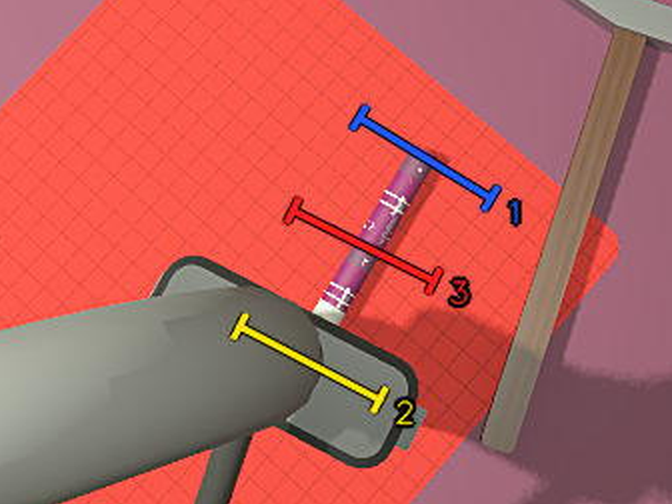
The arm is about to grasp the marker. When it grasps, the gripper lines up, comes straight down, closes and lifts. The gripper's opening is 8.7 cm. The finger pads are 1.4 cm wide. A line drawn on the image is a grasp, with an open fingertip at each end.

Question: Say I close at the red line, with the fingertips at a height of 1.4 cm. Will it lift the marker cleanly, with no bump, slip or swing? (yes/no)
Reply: no
